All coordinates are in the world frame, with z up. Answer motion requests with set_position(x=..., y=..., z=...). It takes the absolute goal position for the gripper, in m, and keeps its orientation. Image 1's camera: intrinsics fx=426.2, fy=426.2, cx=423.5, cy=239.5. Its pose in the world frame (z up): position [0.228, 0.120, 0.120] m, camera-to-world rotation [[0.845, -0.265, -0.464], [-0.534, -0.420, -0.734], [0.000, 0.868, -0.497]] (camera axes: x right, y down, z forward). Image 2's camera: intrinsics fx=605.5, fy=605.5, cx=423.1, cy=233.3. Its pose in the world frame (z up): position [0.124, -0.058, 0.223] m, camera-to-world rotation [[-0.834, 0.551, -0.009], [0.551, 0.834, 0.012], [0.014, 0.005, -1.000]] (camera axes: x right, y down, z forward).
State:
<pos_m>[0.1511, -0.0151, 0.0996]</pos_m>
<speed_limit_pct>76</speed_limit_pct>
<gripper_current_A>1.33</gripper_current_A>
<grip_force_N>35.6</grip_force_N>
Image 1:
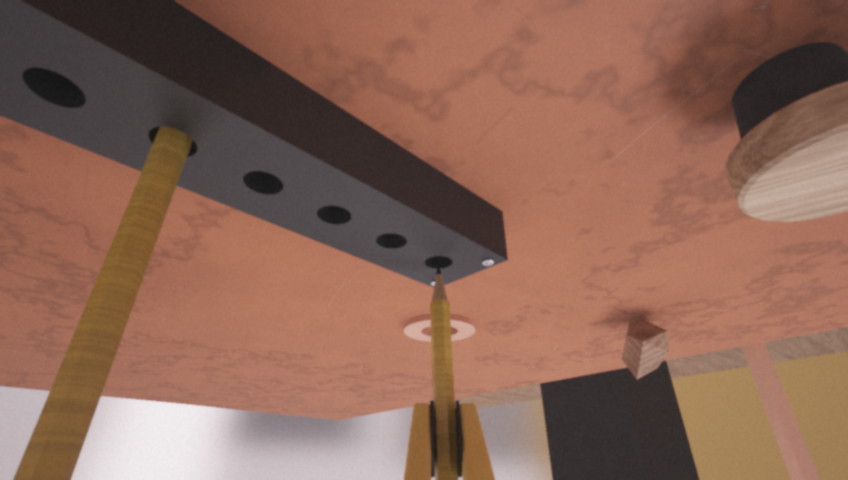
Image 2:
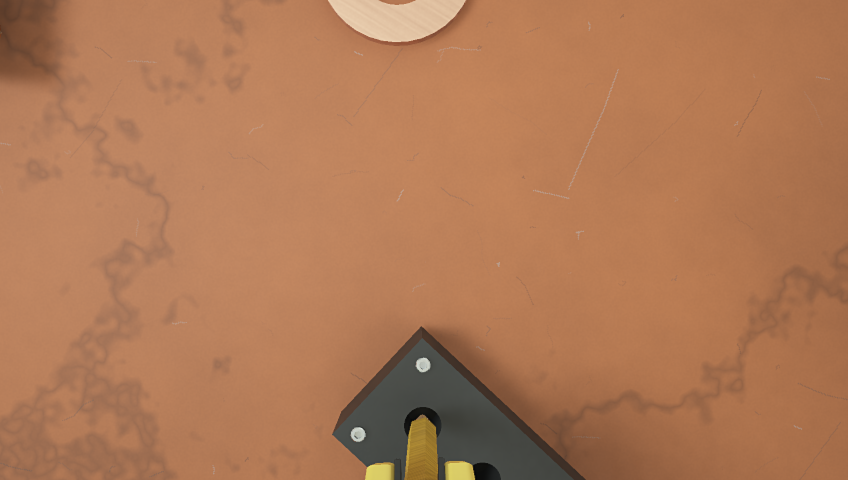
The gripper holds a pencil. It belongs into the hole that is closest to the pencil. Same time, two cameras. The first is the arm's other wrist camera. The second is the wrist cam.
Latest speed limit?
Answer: 76%

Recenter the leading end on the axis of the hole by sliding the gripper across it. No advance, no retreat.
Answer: set_position(x=0.1528, y=-0.0124, z=0.0996)
